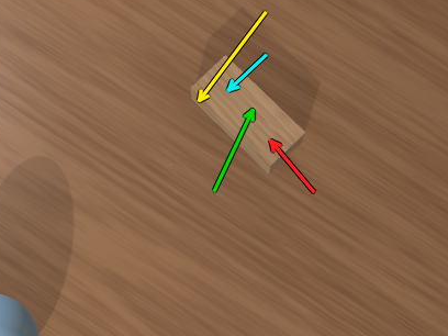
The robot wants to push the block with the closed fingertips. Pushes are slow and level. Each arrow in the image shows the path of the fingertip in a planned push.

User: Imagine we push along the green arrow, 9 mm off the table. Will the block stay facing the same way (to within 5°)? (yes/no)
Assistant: no
